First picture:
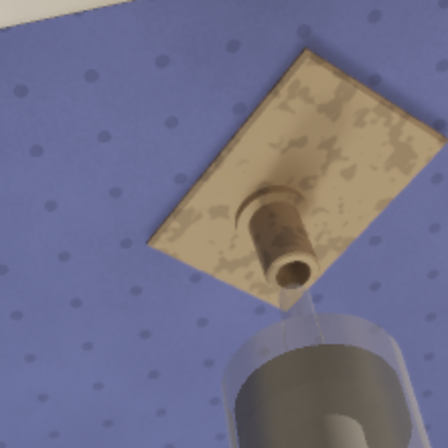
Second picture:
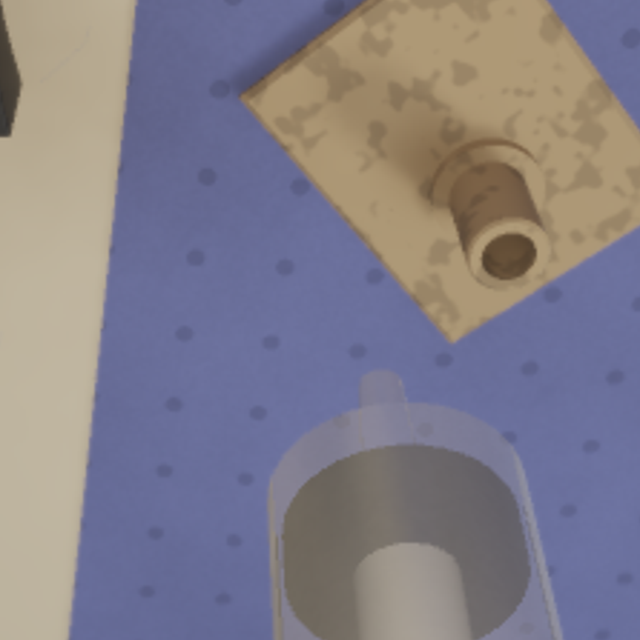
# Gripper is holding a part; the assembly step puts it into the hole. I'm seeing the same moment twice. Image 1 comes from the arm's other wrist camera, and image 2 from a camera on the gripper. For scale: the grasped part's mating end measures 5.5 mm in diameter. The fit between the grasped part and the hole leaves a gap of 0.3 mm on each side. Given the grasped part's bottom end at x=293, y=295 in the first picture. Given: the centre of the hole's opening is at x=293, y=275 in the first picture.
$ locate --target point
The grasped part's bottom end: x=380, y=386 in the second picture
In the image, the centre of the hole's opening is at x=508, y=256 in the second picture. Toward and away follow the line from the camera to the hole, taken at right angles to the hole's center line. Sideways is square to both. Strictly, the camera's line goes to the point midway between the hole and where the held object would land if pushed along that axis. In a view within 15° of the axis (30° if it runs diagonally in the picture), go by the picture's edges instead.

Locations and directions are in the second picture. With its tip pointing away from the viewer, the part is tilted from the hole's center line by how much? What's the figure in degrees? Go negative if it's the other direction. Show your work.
Tip at x=380, y=386
30 mm back along its center line: x=410, y=611
If it were straight, that would be at x=416, y=587
The difference has a component of 22.9 px away from the viewer
At about 8.78 px/mm, that's 22.9 / 8.78 = 2.6 mm
Its rear end leans asin(2.6 / 30) = 5° that way, so its tip points toward the viewer
Answer: -5
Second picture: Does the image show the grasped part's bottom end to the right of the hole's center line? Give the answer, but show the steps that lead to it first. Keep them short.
Tip at x=380, y=386, hole at x=508, y=256
Gap along the axis ≈ 21.7 mm
Pushed straight in, it lands at x=360, y=276
Its miss has a component of 149.0 px to the left
Scale that way ≈ 9.28 px/mm
Offset = 149.0 / 9.28 = 16.1 mm
Answer: No
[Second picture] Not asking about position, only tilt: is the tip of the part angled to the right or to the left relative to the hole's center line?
Right
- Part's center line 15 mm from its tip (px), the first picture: x=310, y=372
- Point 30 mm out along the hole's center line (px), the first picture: x=343, y=407
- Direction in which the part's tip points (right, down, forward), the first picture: [-0.04, -0.69, 0.72]
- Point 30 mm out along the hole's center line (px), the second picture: x=563, y=414
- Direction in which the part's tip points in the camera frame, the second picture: [0.04, -0.66, 0.75]
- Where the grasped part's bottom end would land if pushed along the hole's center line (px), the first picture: x=260, y=204
